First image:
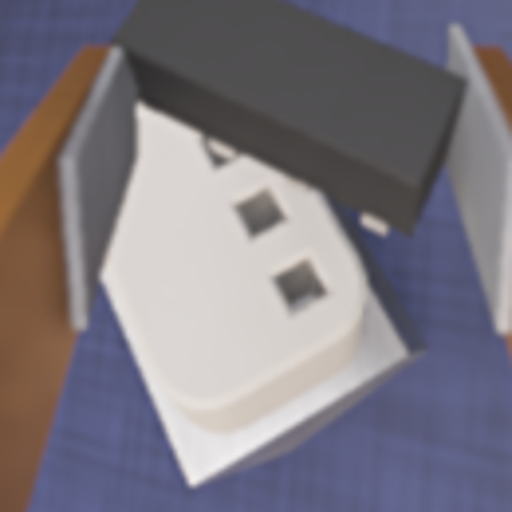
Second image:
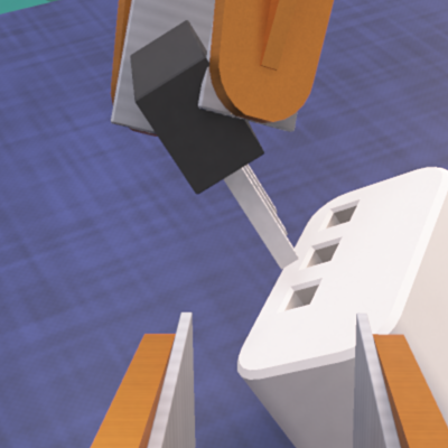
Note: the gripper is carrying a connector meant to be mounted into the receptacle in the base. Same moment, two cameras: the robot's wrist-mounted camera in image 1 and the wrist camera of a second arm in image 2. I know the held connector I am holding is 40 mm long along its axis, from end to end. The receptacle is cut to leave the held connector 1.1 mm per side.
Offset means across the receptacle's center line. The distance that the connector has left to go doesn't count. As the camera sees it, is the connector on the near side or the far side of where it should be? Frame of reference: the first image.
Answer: the far side

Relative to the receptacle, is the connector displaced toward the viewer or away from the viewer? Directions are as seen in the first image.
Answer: Away from the viewer

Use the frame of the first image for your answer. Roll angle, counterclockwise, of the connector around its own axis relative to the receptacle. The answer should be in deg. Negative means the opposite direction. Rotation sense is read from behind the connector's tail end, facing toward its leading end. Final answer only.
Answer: 34

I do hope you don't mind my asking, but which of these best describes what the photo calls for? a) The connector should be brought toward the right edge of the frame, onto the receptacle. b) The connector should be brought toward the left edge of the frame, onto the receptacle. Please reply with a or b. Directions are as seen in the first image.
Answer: b

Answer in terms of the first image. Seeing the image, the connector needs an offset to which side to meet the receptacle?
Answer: The left

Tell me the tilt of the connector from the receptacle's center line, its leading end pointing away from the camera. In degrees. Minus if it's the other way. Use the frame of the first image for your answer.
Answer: 2

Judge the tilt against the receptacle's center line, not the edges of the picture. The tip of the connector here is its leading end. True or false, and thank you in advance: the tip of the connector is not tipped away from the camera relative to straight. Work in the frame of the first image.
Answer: False

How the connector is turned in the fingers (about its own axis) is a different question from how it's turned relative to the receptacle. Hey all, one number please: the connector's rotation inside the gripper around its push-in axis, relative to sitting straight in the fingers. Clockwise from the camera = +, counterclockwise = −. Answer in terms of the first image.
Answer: 27°

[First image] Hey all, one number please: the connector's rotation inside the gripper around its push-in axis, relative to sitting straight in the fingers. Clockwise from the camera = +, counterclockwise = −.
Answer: 27°
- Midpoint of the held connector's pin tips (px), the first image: (302, 179)
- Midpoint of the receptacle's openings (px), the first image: (260, 210)
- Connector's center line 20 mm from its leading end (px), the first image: (294, 127)
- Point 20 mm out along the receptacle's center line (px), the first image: (249, 158)
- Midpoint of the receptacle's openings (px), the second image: (320, 253)
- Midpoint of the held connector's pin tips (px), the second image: (277, 235)
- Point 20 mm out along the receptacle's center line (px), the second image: (263, 168)
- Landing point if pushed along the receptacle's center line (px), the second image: (293, 258)
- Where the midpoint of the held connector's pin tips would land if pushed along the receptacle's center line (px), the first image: (303, 193)

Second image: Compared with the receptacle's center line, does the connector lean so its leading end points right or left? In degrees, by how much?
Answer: 2° left
